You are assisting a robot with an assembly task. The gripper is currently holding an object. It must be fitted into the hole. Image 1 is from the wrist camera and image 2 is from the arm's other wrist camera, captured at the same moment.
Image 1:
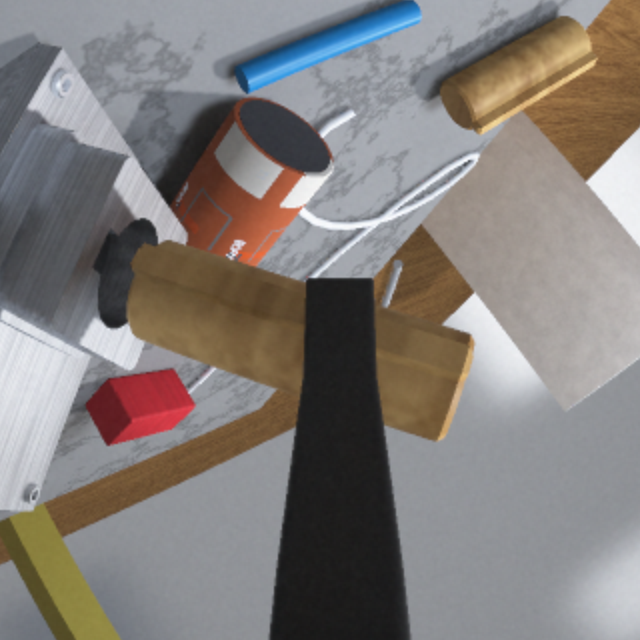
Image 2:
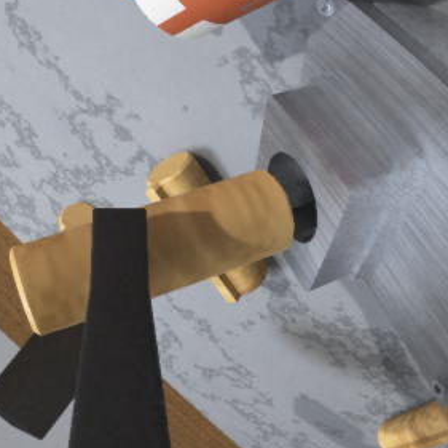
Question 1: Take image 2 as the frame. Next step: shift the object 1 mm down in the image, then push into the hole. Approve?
Not yet. That move goes the wrong way. Roll the object 11° counterclockwise, as seen from its back end. Shift the object 1 mm up in the image. Then push it straight in.
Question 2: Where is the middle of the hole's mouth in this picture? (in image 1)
(129, 274)
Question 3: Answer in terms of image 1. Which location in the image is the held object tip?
(151, 288)
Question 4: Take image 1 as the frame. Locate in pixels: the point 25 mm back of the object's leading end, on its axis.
(260, 325)
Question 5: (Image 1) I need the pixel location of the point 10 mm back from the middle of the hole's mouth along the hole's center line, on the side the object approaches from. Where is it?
(170, 288)
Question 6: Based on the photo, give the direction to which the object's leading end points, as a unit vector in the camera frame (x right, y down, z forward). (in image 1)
[-0.94, -0.29, 0.16]
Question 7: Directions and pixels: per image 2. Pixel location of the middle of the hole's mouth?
(290, 198)
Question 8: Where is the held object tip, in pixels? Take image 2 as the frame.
(273, 208)
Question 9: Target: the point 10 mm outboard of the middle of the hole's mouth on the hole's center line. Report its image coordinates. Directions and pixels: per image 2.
(257, 209)
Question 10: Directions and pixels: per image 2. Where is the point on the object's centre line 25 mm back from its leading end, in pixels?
(184, 239)
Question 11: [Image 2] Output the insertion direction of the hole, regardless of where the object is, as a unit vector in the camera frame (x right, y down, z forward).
[0.94, -0.29, 0.16]
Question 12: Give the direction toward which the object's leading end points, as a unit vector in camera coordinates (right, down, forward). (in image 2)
[0.94, -0.30, 0.15]
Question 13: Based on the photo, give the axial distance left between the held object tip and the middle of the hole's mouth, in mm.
6
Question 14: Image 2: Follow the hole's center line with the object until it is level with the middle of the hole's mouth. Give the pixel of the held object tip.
(293, 202)
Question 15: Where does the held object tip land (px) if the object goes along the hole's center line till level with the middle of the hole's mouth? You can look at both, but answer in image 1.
(127, 279)
